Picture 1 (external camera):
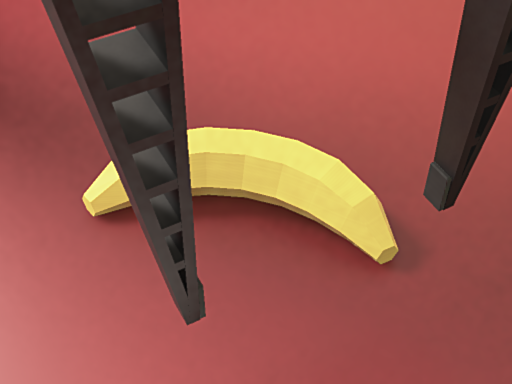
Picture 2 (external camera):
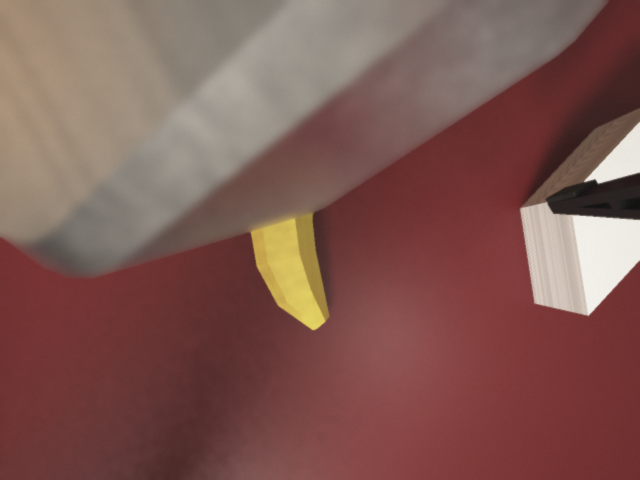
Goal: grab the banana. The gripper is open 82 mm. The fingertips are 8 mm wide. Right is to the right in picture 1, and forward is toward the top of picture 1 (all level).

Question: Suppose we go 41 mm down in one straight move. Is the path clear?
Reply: Yes
